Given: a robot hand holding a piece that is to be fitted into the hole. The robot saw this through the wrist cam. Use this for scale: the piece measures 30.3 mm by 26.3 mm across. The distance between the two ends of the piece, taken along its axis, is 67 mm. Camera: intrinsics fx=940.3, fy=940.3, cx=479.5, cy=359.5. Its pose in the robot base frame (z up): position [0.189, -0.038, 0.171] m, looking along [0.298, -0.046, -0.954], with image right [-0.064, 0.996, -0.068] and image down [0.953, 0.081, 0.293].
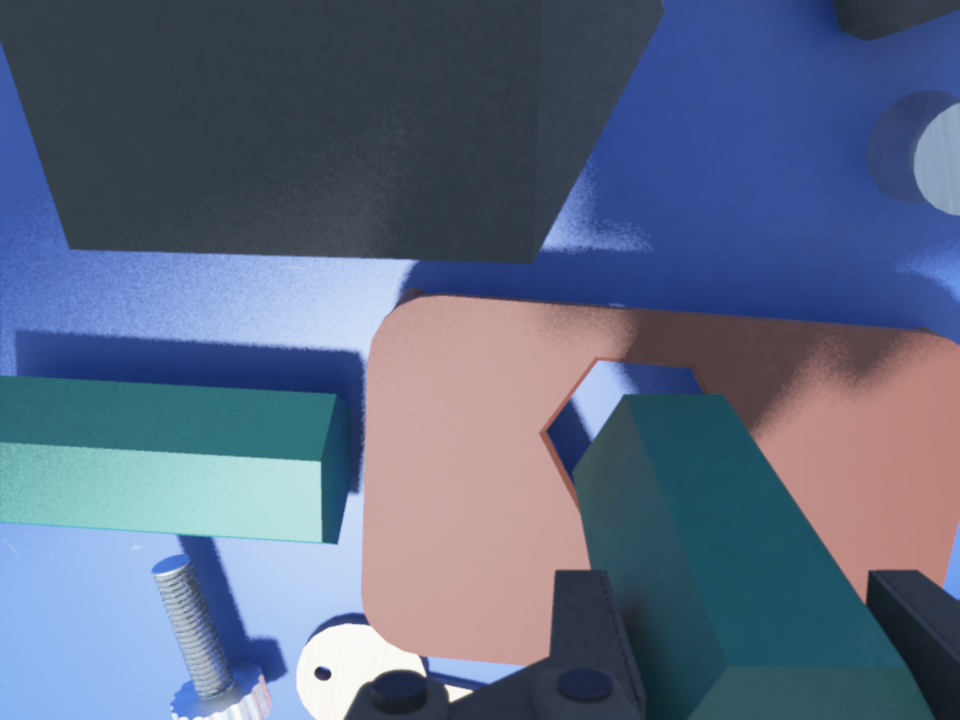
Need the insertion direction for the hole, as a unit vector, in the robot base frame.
[0.00, 0.00, -1.00]
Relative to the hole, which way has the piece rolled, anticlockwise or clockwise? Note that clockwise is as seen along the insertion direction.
Anticlockwise
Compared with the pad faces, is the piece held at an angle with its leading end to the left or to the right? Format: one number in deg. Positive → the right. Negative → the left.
1
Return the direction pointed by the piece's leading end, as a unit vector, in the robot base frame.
[-0.01, -0.06, -1.00]
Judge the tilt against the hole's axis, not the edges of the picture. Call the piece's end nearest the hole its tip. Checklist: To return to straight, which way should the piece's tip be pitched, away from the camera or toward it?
The tip should be pitched 2° away from the camera.
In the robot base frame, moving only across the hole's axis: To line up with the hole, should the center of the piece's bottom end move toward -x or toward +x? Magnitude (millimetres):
1.3 mm +x
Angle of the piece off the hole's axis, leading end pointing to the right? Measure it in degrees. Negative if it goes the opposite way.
-3
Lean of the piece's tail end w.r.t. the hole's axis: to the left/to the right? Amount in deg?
3 degrees right
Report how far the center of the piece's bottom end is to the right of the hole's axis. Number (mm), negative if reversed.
3.8
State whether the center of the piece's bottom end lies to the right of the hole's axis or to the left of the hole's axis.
Right
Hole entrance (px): (636, 441)
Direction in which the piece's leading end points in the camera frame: [0.01, -0.31, 0.95]
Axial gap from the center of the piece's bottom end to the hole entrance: 15.4 mm
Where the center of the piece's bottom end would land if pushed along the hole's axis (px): (657, 435)
